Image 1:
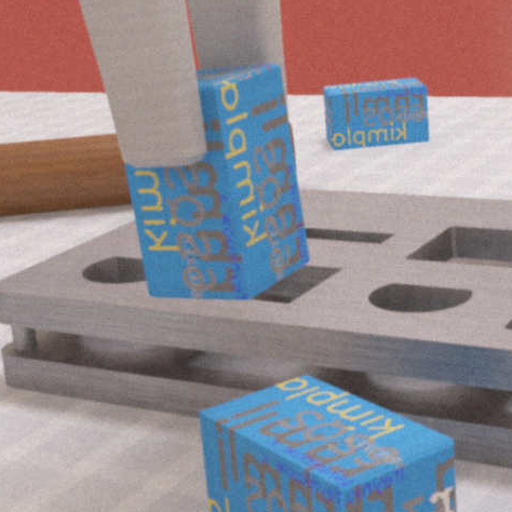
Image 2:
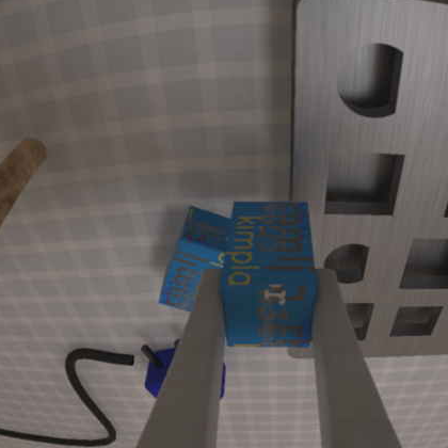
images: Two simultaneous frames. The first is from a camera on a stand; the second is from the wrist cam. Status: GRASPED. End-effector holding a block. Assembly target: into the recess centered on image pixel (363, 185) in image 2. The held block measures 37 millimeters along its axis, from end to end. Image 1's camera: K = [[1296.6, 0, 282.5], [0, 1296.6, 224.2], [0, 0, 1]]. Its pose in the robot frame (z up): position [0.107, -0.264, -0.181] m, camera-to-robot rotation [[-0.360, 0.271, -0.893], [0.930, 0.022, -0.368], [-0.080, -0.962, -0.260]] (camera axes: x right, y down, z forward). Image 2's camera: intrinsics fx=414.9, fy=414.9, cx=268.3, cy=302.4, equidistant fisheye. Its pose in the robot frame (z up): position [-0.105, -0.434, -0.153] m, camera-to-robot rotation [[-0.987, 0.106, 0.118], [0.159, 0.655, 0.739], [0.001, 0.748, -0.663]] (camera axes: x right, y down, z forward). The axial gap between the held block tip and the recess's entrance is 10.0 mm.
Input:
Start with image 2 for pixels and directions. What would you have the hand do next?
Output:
Swing the block's rear end 4° away from the camera, pivoting on its tip. Move the block 30.1 mm right and 4.6 mm toward the camera. Then slide it straight in.
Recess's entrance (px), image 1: x=267, y=280
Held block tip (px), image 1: x=231, y=280
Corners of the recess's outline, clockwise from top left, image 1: x=188, y=293, x=248, y=260, x=343, y=268, x=288, y=303
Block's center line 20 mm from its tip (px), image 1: x=212, y=171
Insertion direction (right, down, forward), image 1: [0.08, 0.96, 0.26]
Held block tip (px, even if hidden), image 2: x=270, y=230
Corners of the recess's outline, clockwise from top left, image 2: x=329, y=151, x=405, y=154, x=392, y=215, x=324, y=214
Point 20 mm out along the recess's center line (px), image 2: x=376, y=224
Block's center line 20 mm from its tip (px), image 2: x=269, y=273
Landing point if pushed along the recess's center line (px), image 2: x=270, y=211
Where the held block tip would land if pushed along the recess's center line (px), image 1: x=236, y=333
